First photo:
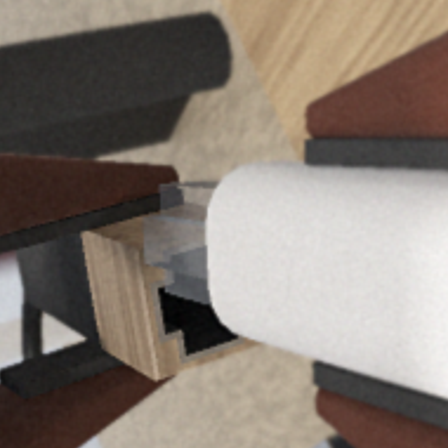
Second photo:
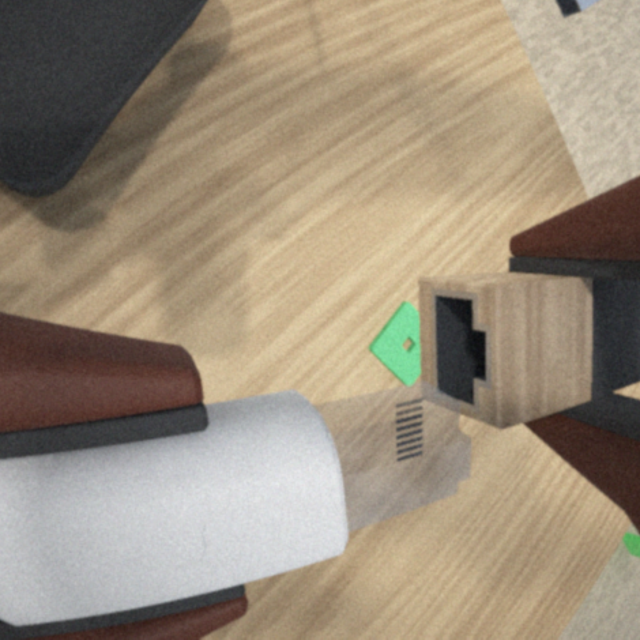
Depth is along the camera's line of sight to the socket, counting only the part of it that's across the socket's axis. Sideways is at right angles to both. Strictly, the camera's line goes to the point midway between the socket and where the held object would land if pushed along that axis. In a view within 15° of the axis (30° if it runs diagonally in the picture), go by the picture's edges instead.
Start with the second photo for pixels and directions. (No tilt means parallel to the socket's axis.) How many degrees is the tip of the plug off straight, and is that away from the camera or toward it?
2°, toward the camera
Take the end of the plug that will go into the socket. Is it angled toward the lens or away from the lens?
Toward the lens
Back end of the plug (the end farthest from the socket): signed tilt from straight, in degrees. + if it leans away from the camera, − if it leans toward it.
2°
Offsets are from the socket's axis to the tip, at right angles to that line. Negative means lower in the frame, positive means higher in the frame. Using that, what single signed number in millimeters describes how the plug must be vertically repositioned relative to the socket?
+9.6 mm
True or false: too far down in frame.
True
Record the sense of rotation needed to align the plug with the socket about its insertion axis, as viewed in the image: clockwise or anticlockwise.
anticlockwise
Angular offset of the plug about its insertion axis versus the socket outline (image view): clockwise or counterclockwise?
clockwise
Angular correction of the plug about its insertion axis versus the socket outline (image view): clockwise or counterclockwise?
counterclockwise
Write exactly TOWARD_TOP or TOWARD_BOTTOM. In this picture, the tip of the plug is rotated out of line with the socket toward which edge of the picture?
TOWARD_TOP
